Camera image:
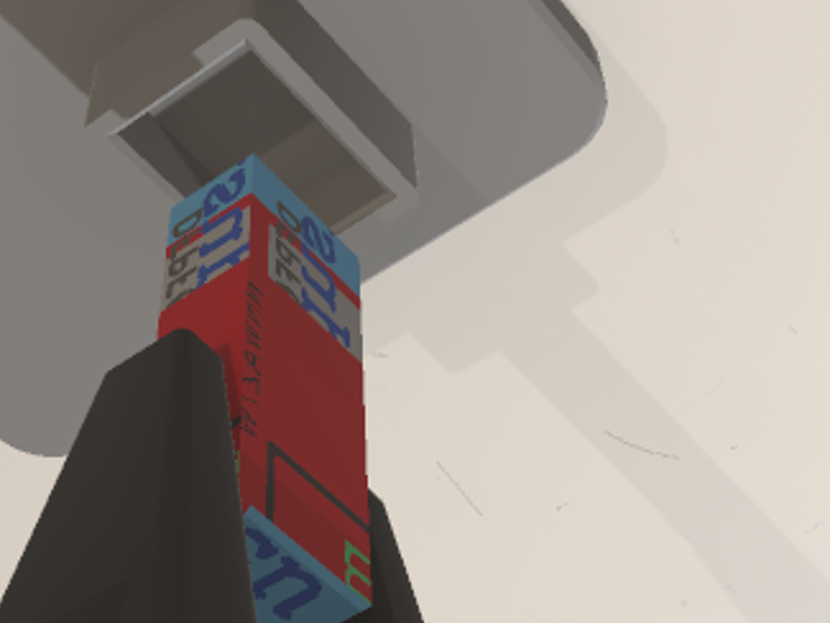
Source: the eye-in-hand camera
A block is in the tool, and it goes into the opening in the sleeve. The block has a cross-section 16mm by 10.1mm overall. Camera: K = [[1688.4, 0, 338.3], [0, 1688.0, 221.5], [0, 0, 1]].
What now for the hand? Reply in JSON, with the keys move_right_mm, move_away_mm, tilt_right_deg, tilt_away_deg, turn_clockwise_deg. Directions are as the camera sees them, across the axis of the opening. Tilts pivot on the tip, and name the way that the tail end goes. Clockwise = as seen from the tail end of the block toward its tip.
{"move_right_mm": -1.5, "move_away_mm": -0.4, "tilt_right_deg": 0, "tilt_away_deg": 0, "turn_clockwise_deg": 0}
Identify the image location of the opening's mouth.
[253, 167]
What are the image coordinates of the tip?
[266, 230]
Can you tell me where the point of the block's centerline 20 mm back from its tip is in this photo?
[261, 372]
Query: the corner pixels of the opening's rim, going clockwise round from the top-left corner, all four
[115, 137], [244, 48], [387, 196], [261, 275]
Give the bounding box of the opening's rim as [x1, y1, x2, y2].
[115, 48, 387, 275]
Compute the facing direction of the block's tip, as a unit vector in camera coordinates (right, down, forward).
[-0.01, -0.61, 0.79]
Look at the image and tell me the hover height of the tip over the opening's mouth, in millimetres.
9.6
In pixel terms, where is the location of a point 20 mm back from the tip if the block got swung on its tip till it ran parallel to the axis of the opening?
[261, 372]
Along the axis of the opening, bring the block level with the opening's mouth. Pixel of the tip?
[268, 171]
